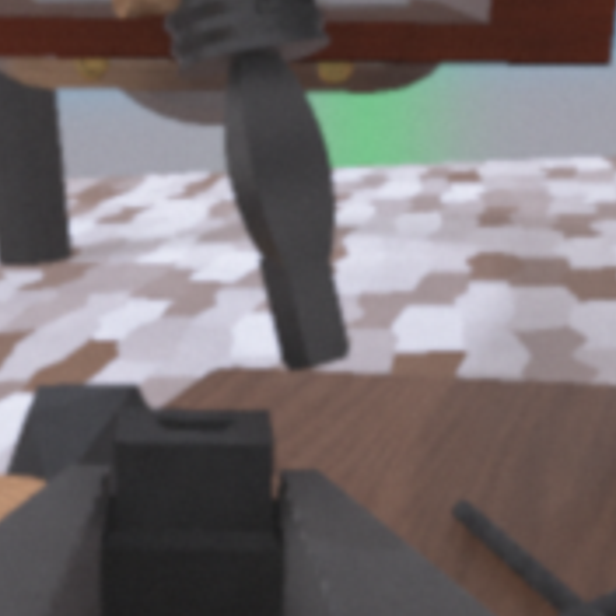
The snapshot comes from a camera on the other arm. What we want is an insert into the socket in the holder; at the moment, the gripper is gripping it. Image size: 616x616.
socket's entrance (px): x=195, y=425
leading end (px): x=323, y=363
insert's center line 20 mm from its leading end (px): x=278, y=168
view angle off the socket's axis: 71.0 degrees
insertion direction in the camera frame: [-0.01, 0.93, 0.37]
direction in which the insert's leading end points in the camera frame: [0.24, 0.96, 0.14]
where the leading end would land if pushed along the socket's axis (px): x=319, y=434

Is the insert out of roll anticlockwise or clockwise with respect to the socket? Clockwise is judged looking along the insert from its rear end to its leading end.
anticlockwise

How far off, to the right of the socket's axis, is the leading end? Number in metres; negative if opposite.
0.013

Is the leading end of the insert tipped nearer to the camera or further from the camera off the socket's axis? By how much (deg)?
12.8 degrees nearer

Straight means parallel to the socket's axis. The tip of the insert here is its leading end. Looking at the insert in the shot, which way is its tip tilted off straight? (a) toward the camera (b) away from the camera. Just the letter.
a

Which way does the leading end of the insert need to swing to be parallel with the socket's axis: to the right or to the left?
left

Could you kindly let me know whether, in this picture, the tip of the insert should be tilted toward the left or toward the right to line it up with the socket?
The tip should be tilted toward the left.
